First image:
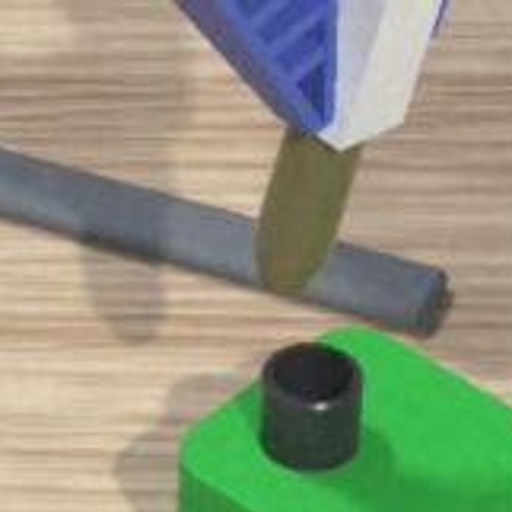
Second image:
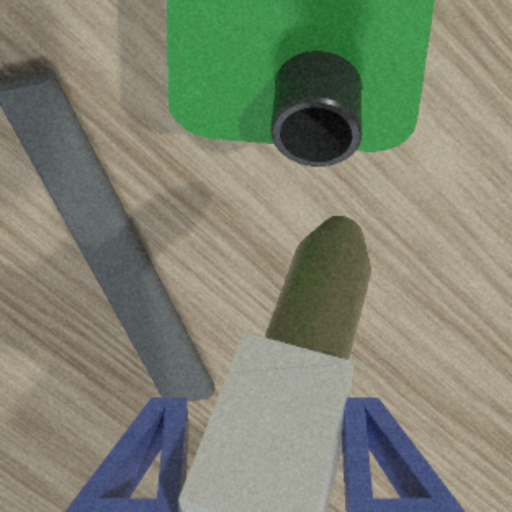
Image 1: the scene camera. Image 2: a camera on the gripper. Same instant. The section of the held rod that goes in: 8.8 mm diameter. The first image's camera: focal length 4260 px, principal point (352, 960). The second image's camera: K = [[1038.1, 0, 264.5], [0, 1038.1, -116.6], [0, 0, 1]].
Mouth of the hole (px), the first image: (312, 373)
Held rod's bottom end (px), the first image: (279, 284)
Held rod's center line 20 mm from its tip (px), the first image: (326, 131)
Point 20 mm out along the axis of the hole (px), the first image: (320, 230)
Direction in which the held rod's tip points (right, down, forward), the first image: [-0.27, 0.71, 0.65]
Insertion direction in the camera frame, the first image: [-0.05, 0.67, 0.74]
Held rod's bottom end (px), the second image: (342, 233)
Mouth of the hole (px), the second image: (316, 135)
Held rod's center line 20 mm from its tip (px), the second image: (300, 366)
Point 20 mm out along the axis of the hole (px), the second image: (309, 262)
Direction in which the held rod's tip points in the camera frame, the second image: [0.27, -0.36, 0.89]
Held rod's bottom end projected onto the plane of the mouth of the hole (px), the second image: (343, 152)
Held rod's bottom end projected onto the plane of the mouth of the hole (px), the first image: (274, 378)

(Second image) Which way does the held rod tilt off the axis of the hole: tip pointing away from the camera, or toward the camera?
Away

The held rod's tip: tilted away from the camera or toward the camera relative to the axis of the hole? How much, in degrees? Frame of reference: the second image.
7° away

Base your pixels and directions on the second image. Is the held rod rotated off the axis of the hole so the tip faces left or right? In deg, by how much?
11° right

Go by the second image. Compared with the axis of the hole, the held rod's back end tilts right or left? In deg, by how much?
11° left

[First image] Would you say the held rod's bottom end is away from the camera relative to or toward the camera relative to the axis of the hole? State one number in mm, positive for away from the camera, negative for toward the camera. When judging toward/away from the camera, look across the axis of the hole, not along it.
-1.3

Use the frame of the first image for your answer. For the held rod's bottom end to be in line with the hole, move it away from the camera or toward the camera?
Away

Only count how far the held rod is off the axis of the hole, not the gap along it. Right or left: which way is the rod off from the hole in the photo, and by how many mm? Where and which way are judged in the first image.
Left, 4.3 mm

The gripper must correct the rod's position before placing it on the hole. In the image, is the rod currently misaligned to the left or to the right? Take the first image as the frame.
To the left

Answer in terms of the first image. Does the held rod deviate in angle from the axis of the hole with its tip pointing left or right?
Left
